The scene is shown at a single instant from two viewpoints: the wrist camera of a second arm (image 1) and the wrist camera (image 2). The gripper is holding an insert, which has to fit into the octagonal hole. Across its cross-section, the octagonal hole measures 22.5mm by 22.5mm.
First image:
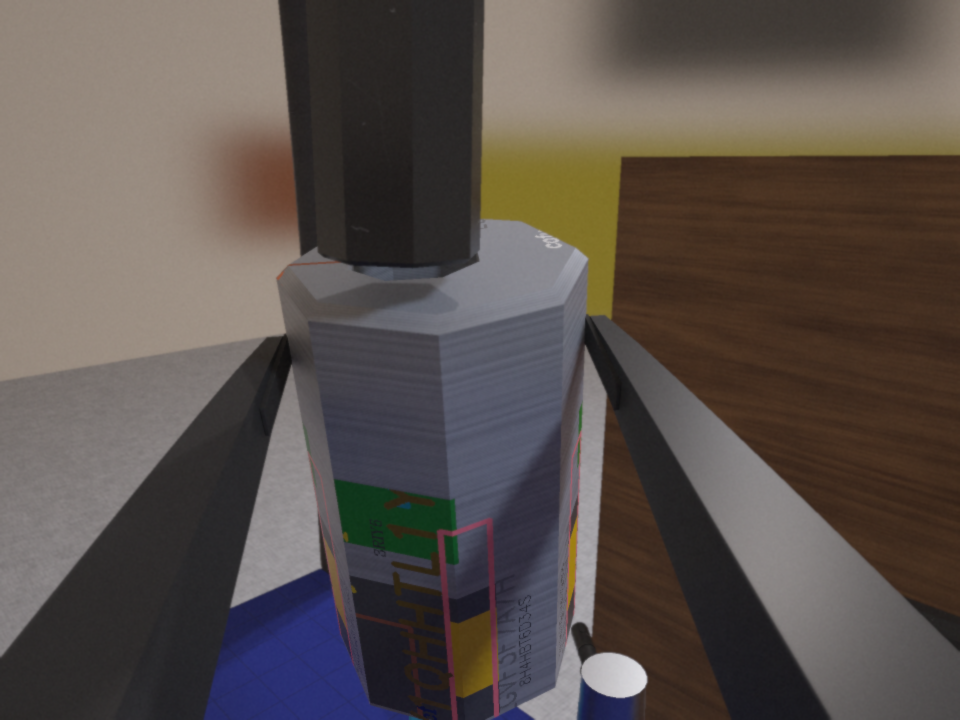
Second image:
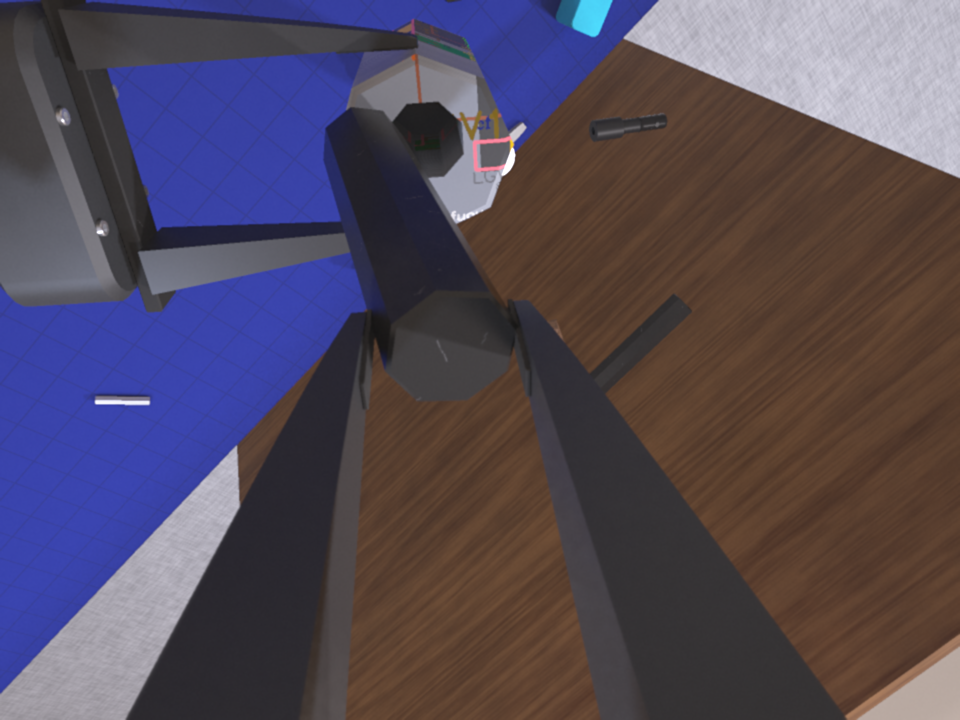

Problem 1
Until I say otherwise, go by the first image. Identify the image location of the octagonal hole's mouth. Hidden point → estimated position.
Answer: (414, 256)
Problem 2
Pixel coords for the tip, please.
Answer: (401, 256)
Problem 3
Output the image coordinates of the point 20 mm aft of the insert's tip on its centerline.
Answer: (399, 113)
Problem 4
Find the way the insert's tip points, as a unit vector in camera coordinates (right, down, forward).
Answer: [-0.02, 0.96, 0.29]
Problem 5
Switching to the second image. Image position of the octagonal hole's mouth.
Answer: (425, 141)
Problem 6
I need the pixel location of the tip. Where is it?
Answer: (362, 146)
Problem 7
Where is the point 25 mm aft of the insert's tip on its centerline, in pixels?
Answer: (376, 177)
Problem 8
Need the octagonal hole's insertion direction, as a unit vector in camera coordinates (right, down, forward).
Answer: [-0.08, -0.52, 0.85]
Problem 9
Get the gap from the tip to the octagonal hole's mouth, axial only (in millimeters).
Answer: 6.5
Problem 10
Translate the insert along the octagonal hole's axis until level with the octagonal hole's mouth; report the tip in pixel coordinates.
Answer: (364, 141)
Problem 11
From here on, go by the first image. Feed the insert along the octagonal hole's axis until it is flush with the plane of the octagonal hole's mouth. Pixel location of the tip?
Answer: (404, 296)
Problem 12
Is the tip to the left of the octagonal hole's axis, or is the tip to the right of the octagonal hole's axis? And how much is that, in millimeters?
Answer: 2.1 mm left
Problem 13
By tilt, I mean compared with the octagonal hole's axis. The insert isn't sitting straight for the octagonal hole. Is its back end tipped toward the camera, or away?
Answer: Away
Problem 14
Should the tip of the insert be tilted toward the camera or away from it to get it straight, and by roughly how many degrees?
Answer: Away from the camera, 11°
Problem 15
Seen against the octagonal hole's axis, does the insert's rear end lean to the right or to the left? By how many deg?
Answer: 4 degrees right
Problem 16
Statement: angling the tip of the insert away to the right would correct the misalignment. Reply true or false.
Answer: true
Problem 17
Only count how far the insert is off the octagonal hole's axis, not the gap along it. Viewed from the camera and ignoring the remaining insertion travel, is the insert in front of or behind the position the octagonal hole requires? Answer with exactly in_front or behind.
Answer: in_front
